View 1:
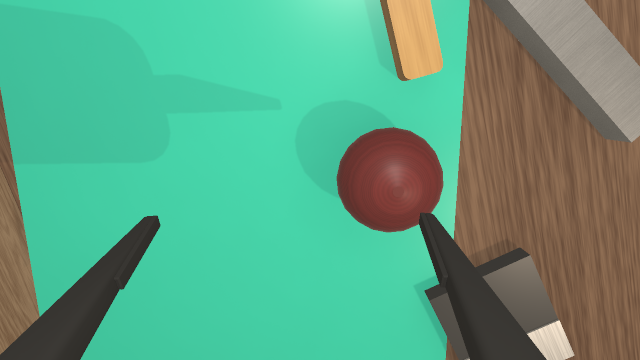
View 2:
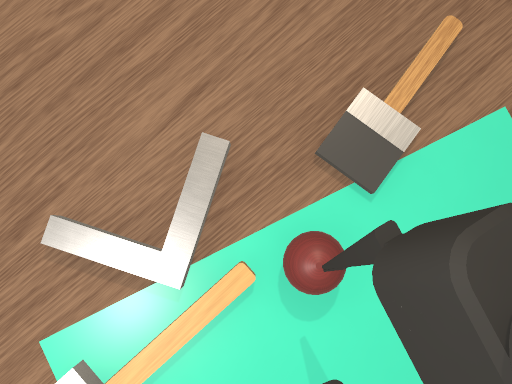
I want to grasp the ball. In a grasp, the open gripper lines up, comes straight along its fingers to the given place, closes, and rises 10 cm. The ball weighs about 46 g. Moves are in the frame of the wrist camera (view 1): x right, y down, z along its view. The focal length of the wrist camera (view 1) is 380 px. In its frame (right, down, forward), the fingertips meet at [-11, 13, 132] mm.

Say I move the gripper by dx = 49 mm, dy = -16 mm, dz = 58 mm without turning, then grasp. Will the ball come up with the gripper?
Yes

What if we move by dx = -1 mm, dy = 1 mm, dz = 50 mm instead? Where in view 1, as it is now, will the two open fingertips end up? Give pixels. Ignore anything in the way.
[201, 210] and [389, 208]

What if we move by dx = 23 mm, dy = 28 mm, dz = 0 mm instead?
[227, 300] and [487, 298]

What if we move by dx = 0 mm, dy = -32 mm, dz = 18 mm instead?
[178, 133] and [407, 130]

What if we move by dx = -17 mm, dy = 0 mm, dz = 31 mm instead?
[151, 212] and [361, 210]
